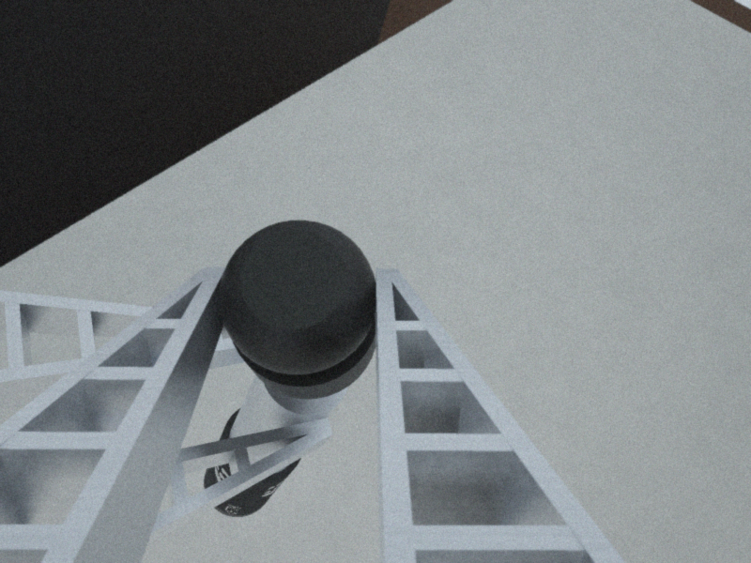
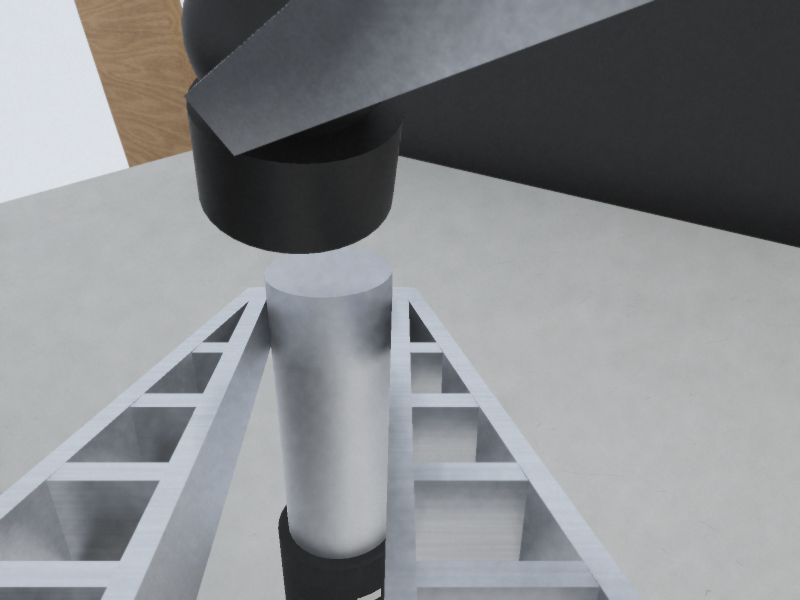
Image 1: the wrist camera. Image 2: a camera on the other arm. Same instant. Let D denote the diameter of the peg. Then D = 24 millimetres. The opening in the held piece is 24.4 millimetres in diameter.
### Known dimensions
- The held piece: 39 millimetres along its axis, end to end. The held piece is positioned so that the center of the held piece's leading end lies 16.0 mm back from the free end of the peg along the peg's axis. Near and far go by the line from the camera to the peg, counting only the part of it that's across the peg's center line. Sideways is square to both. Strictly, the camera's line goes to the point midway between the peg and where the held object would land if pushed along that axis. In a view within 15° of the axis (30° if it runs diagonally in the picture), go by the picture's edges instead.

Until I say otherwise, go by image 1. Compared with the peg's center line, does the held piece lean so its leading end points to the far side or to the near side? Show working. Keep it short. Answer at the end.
Leading end at (310, 331)
30 mm back along its center line: (298, 293)
If it were straight, that would be at (344, 269)
The difference has a component of 38.7 px to the near side
At about 4.04 px/mm, that's 38.7 / 4.04 = 9.6 mm
Its back end leans asin(9.6 / 30) = 19° that way, so its leading end points to the far side
Final answer: far side

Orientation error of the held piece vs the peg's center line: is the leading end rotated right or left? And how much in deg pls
right, 11°

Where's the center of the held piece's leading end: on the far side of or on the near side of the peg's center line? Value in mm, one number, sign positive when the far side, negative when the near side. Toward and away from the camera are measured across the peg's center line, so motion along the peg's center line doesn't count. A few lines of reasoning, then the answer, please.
Image 1: leading end at (310, 331), peg at (306, 371)
Image 2: leading end at (297, 190), peg at (328, 269)
Let g be the gap along the axis, d the offset away from image 1's camera, and s the offset to the right in image 1
s ≈ -4.4 mm
In image 1 it looks 8.8 mm out along the axis: 0.44 g + 0.9 d + 0.03 s = 8.8
In image 2 it looks 14.2 mm out along the axis: 0.92 g + 0.3 d + 0.26 s = 14.2
Solving: g = 16.0 mm, d = 2.1 mm
Final answer: 2.1

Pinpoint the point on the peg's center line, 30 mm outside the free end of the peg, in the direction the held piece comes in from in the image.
(337, 321)

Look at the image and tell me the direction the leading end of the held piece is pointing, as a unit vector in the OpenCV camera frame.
[-0.02, 0.33, 0.94]

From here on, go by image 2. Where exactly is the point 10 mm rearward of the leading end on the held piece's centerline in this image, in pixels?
(297, 141)

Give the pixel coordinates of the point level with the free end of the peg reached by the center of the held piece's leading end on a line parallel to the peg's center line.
(303, 273)

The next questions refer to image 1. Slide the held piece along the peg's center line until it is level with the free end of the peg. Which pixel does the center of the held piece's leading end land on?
(295, 357)

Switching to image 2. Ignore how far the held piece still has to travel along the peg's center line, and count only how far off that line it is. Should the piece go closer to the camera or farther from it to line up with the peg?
Farther
